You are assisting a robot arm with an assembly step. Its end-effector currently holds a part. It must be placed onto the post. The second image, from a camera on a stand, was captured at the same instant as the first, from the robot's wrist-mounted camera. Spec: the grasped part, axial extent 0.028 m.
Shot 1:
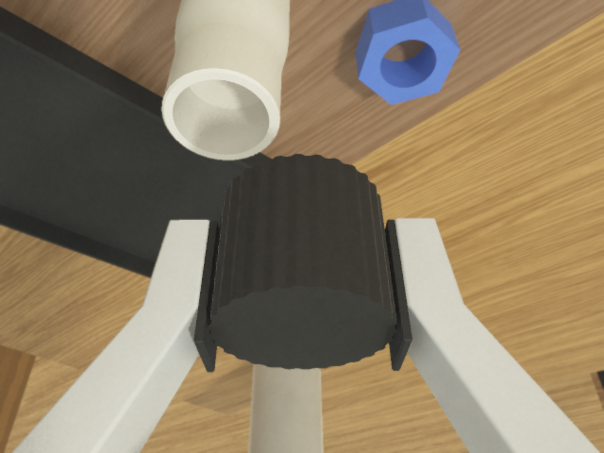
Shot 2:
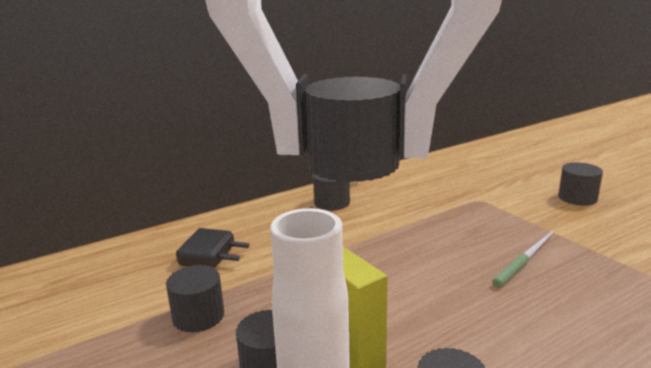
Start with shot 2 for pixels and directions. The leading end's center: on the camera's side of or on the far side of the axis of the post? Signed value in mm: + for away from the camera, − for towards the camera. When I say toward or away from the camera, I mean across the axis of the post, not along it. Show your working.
Shot 2: leading end at (353, 163), post at (306, 223)
Shot 1: leading end at (301, 210), post at (221, 119)
Let g be the gap along the axis, d the offset away from shot 2's camera, and s the offset to the right in shot 2
s ≈ 18.4 mm
In shot 2 it looks 20.7 mm out along the axis: 0.89 g + 0.46 d - 0.02 s = 20.7
In shot 1 it looks 15.5 mm out along the axis: 0.66 g - 0.69 d - 0.3 s = 15.5
Solving: g = 26.4 mm, d = -5.2 mm
So: -5.2
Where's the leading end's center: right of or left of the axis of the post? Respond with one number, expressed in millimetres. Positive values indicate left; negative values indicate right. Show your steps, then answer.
Leading end at (353, 163), post at (306, 223)
Gap along the axis ≈ 26.5 mm
Pushed straight on, it lands at (354, 228)
Its miss has a component of 48.0 px right
Scale that way ≈ 2.61 px/mm
Offset = 48.0 / 2.61 = 18.4 mm
So: -18.4
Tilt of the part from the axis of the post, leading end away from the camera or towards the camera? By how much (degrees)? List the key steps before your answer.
If it were straight, the part would be seen about 68° from end-on
It's seen about 68° from end-on
Its tail end leans 68 - 68 = 0°
So: 0°
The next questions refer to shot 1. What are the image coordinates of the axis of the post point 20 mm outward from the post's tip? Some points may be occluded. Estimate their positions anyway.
(212, 181)
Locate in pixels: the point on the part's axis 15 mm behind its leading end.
(302, 271)
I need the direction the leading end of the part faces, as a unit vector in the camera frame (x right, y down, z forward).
[-0.01, -0.79, 0.61]
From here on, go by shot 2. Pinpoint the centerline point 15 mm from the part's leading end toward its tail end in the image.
(353, 124)
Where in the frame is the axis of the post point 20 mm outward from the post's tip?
(303, 176)
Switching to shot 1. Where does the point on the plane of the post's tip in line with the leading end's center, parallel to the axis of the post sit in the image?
(301, 125)
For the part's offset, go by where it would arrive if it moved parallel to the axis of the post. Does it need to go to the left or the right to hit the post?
left
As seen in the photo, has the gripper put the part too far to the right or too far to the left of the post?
It has put it too far to the right.
